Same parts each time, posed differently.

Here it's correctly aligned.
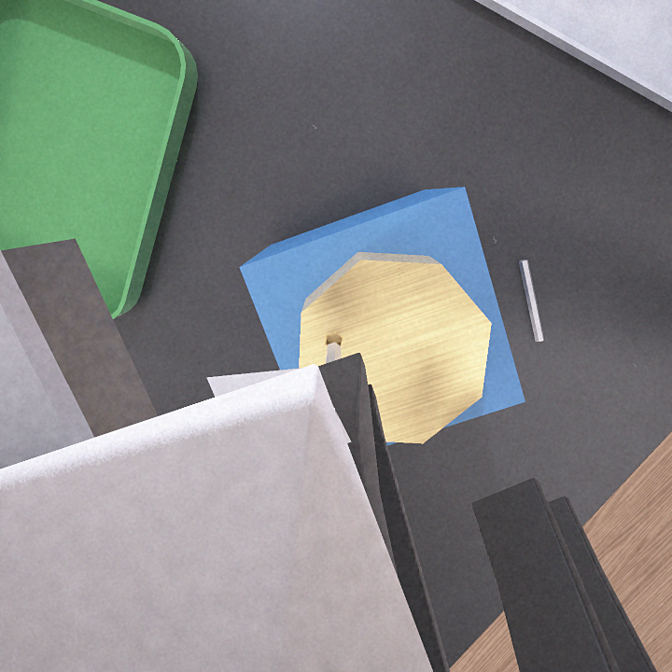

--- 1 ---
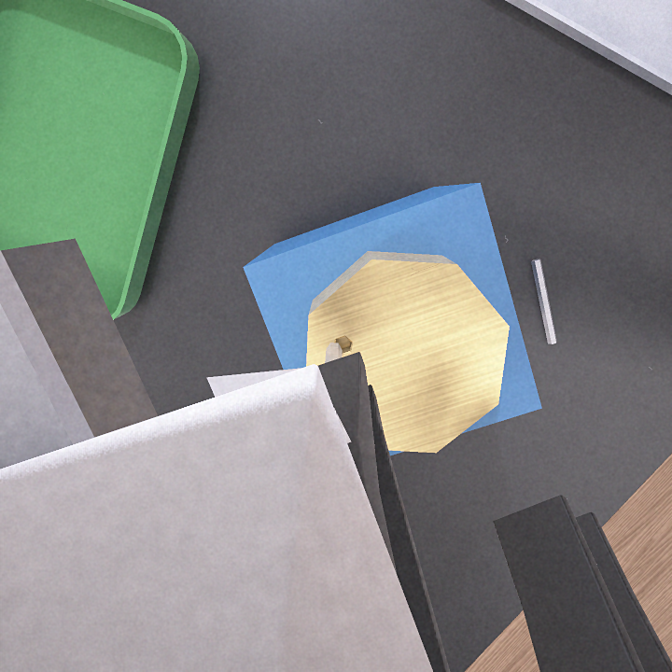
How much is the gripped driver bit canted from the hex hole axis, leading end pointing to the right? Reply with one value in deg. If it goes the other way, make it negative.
0

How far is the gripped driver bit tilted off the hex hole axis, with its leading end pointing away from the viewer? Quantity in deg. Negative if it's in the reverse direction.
0

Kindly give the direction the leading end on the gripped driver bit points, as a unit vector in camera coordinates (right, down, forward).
[0.01, -0.25, 0.97]

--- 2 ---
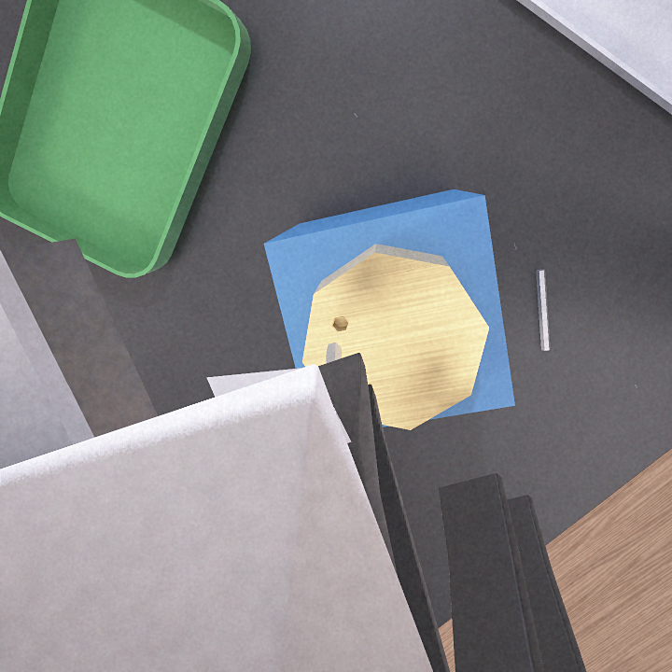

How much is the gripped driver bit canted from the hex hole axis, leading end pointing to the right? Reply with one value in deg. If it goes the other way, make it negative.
-4

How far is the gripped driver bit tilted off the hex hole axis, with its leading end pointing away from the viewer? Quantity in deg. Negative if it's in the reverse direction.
3

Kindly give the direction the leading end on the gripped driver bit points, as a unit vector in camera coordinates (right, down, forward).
[0.01, -0.25, 0.97]

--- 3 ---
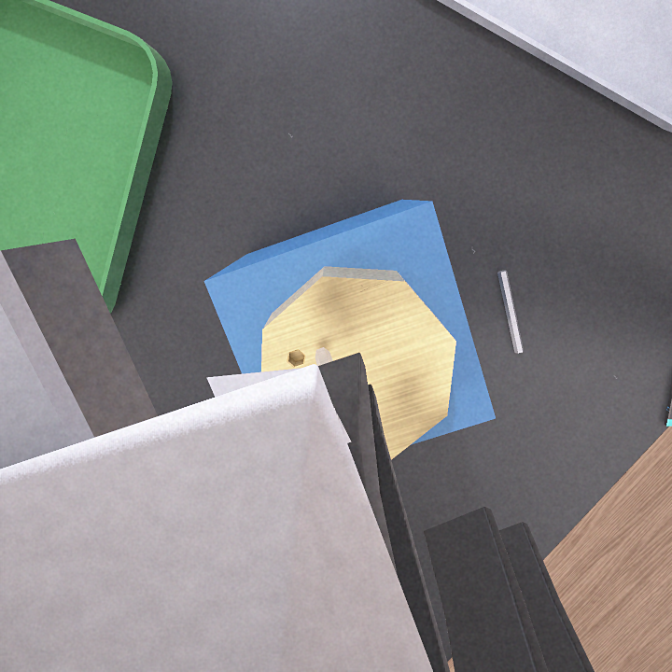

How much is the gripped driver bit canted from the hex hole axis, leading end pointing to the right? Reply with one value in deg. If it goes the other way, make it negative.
-5

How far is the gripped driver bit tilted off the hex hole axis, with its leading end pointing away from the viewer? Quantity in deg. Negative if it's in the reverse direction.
4

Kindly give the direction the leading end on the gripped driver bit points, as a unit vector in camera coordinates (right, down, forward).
[-0.10, -0.21, 0.97]

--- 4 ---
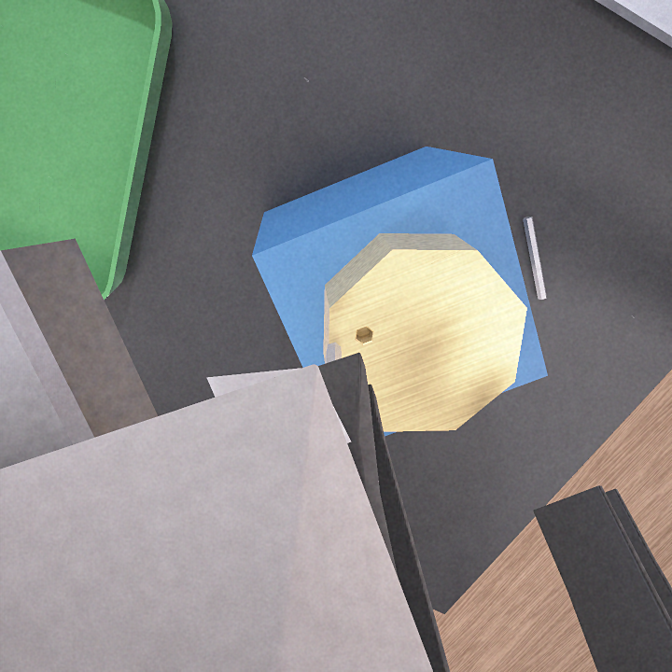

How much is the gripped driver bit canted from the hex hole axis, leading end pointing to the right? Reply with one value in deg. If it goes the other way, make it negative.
3

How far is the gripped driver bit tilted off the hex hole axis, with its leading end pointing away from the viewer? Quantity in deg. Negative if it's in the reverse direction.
8

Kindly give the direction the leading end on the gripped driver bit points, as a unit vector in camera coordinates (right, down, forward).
[0.01, -0.25, 0.97]

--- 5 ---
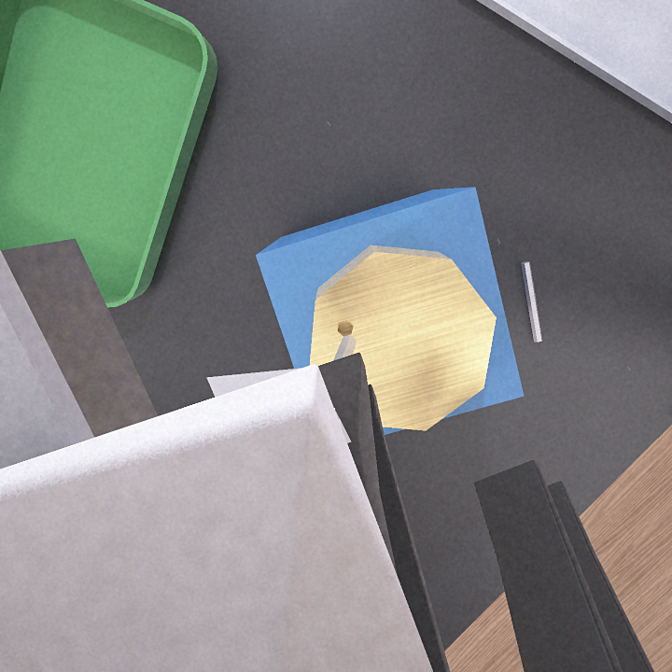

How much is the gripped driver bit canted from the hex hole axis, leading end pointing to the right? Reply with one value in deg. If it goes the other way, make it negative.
8

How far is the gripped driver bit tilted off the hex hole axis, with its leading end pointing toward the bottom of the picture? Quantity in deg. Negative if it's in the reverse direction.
-4

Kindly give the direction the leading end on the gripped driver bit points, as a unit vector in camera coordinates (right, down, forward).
[0.14, -0.32, 0.94]
